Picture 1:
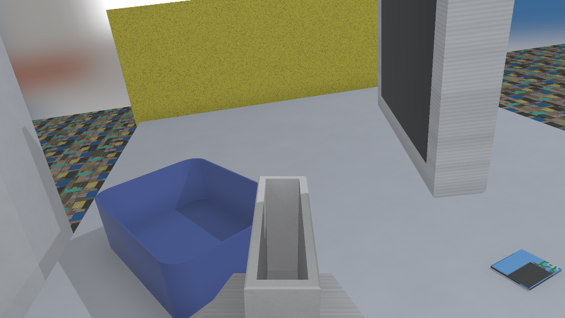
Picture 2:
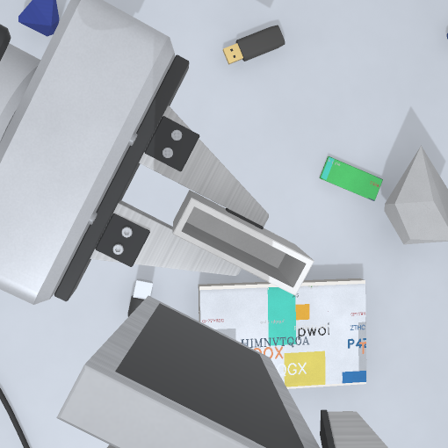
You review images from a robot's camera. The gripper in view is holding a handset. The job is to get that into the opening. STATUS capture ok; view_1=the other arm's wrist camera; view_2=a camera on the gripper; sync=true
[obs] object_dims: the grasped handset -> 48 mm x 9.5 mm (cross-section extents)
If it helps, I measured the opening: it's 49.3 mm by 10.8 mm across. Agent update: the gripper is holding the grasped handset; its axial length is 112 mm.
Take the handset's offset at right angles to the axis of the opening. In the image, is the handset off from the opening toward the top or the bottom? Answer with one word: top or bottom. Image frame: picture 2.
bottom
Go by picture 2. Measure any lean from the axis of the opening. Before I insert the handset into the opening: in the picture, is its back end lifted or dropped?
Lifted
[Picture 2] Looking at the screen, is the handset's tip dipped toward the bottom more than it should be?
Yes
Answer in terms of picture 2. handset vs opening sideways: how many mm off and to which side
17.1 mm, left
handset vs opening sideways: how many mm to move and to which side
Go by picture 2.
17.1 mm, right
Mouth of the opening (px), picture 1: x=282, y=218
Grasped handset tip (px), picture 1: x=419, y=140
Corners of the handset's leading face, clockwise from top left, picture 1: x=379, y=106, x=409, y=103, x=481, y=193, x=435, y=197
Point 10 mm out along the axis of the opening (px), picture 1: x=282, y=184
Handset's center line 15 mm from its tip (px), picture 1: x=422, y=79
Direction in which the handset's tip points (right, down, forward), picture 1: [0.12, 0.87, 0.48]
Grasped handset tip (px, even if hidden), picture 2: x=203, y=338
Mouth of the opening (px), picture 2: x=244, y=247
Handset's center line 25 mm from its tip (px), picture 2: x=203, y=352
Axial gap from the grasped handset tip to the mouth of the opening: 22.7 mm
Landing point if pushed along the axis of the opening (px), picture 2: x=200, y=319
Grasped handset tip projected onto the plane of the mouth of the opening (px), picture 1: x=407, y=222
